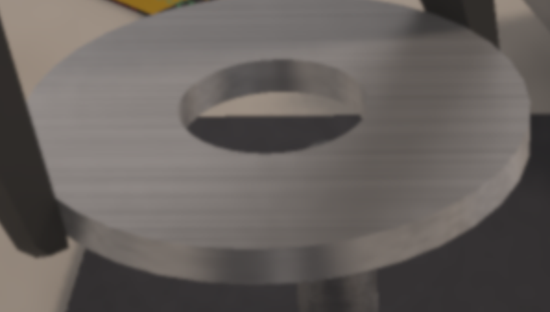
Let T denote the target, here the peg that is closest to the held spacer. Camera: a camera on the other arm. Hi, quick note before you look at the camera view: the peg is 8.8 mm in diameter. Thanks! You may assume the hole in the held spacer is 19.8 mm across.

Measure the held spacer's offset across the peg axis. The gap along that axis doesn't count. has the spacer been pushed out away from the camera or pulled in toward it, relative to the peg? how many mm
pushed out away from the camera, 1.1 mm

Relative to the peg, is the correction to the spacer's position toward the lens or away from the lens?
Toward the lens

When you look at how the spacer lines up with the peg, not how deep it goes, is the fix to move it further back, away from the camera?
No

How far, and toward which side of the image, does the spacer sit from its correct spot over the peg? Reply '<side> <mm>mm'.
left 5.7mm

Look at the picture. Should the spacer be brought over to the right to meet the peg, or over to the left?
right

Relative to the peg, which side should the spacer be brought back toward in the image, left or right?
Right
